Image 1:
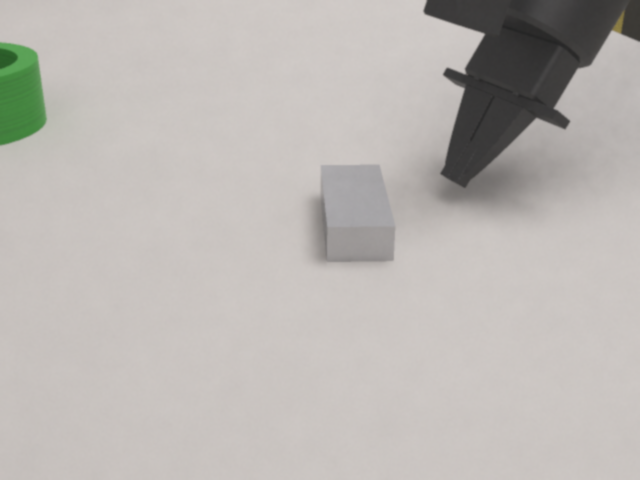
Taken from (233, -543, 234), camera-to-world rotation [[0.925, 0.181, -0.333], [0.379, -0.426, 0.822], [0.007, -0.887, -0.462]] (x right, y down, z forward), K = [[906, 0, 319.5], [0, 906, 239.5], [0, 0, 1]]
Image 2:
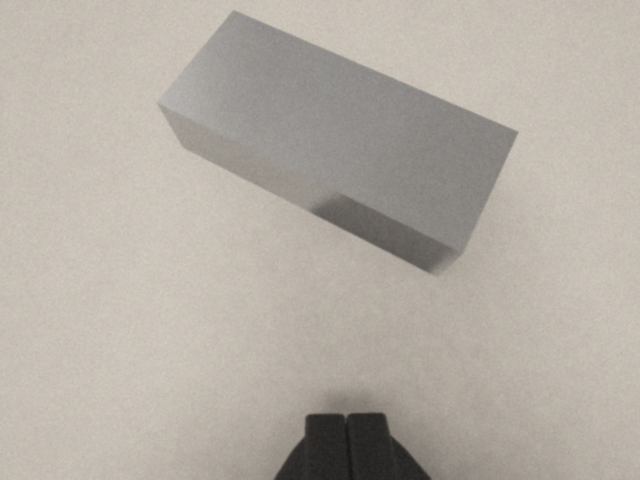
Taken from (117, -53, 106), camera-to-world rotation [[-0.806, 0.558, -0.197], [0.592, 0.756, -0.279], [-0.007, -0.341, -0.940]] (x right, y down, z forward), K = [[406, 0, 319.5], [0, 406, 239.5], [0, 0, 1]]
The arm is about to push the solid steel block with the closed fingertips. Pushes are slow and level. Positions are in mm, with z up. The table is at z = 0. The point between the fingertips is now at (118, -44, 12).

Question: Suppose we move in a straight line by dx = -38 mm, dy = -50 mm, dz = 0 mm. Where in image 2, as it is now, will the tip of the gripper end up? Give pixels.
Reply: (345, 167)

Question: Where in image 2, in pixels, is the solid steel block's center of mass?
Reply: (333, 140)

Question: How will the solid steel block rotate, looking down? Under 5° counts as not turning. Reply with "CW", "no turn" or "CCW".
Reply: CCW

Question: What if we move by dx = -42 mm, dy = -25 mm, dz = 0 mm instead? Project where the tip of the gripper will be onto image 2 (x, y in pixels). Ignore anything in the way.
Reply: (419, 232)
